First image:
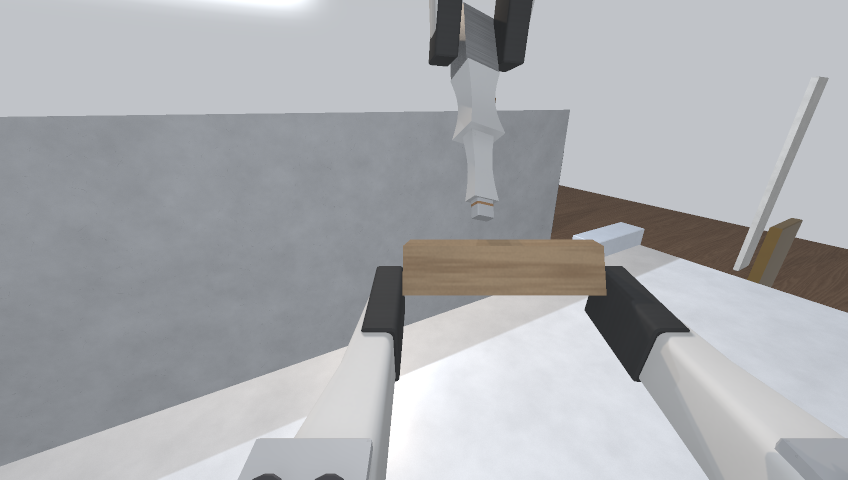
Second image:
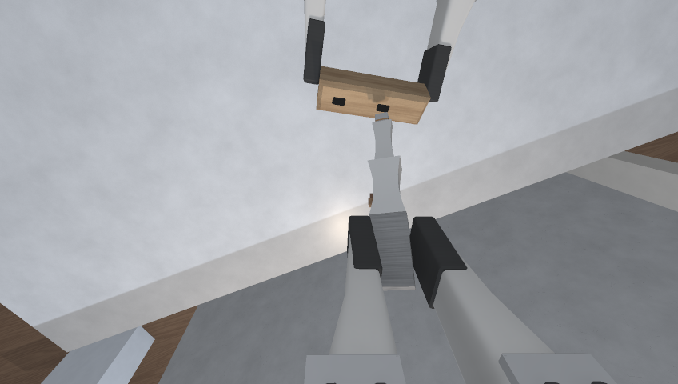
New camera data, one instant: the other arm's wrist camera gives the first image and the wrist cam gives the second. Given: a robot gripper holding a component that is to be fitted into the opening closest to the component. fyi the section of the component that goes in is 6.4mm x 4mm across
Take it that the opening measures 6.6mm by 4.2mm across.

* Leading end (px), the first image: (483, 218)
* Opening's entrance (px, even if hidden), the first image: (478, 241)
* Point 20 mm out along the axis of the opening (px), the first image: (477, 179)
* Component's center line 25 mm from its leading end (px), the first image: (478, 148)
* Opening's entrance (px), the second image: (382, 108)
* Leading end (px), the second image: (381, 115)
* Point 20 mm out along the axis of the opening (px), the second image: (387, 132)
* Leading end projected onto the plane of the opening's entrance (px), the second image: (380, 107)
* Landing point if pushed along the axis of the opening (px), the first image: (483, 241)
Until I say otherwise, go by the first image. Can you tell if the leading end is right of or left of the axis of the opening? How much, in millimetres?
1.6 mm right
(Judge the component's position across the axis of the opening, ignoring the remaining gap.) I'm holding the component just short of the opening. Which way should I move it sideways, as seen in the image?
Left.
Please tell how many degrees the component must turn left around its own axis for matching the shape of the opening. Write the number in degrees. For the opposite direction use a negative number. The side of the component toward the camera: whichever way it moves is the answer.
+27.1
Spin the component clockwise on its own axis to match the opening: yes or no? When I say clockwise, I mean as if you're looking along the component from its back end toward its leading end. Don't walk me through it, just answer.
Yes
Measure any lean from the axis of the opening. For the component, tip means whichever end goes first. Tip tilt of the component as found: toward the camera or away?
As found, the tip is tilted 11.0° toward the camera.
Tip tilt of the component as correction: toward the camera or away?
As correction, the tip should be tilted 11.0° away from the camera.
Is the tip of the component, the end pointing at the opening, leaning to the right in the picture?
Yes
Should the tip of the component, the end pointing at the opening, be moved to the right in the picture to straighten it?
No
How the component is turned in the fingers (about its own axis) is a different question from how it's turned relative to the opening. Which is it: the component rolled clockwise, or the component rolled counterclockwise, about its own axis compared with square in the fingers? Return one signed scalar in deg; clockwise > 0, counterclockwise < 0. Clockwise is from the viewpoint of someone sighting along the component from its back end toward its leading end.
-19.1
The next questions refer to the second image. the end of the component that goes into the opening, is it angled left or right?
right
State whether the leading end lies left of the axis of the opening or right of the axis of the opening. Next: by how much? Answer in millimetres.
1.3 mm left
